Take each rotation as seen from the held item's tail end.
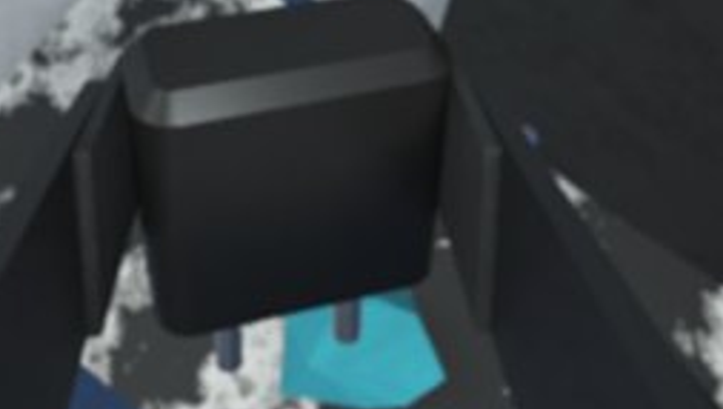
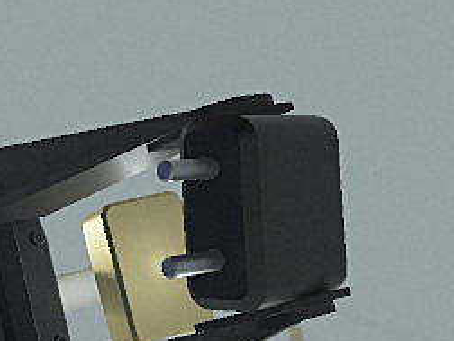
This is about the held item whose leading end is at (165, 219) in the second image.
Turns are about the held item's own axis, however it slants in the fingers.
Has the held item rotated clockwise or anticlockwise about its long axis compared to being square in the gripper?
Anticlockwise
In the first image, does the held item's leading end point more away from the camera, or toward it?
Away
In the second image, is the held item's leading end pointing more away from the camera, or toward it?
Toward
